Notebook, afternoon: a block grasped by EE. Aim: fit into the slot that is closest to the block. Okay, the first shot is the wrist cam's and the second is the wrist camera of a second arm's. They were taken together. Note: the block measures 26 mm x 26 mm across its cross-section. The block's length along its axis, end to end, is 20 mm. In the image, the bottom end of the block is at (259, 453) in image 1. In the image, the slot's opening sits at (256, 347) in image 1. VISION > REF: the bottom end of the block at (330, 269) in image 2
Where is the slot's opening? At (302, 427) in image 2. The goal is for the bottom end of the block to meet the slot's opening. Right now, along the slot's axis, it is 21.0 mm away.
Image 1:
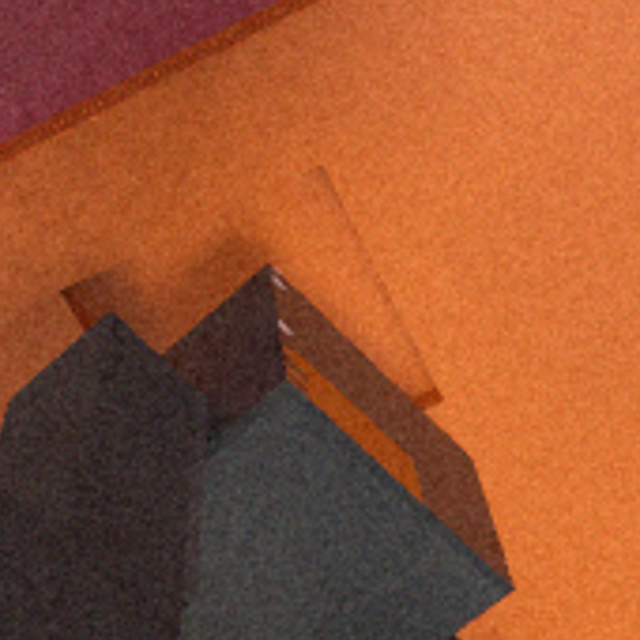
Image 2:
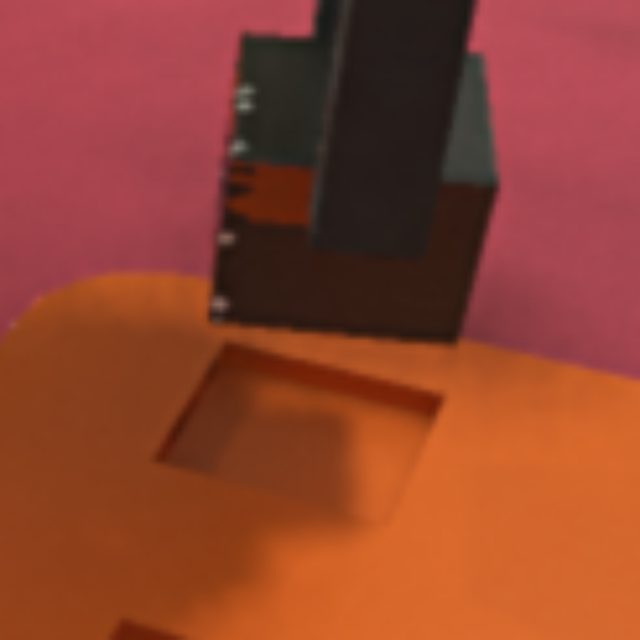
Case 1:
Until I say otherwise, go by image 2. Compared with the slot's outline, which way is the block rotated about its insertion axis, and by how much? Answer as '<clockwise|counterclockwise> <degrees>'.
counterclockwise 16
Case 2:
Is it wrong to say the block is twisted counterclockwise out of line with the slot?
No
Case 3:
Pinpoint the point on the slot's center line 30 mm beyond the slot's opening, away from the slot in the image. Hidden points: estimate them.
(343, 195)
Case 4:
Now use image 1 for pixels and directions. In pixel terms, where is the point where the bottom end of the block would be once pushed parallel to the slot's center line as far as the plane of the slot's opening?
(255, 346)
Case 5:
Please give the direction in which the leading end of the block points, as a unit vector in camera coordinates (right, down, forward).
[-0.06, -0.50, 0.86]
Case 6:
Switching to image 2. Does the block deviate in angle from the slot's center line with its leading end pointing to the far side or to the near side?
Far side
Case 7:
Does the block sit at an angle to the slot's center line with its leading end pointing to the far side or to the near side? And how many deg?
Far side, 3°
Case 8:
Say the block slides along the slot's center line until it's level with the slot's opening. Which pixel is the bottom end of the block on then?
(302, 426)
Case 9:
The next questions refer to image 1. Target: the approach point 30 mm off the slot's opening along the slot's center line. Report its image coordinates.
(261, 510)
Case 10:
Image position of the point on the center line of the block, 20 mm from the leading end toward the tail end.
(275, 593)
